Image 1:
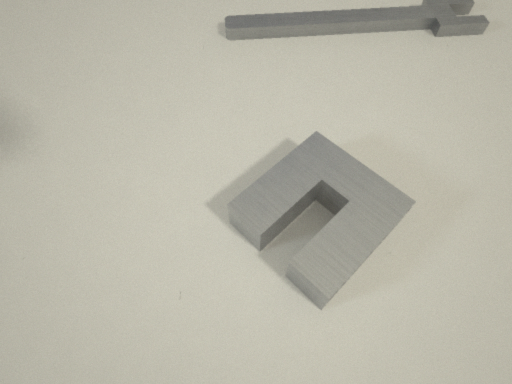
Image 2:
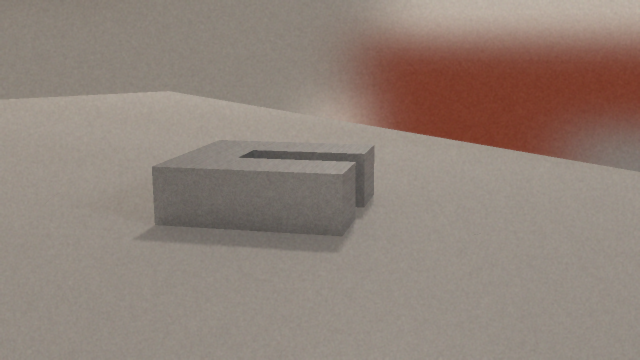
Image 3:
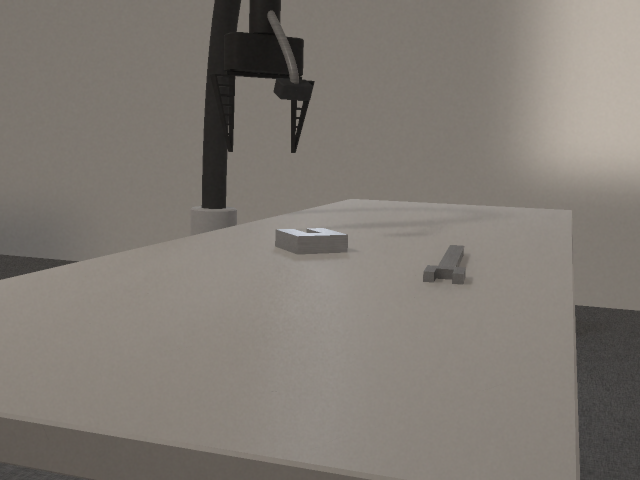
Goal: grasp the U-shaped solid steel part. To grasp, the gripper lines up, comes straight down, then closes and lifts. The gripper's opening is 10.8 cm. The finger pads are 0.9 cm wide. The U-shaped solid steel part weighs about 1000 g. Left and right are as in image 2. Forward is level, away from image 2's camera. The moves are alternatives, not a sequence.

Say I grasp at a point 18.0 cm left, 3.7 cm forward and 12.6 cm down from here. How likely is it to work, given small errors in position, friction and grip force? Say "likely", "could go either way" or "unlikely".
likely

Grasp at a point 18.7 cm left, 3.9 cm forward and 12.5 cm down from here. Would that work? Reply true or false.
true
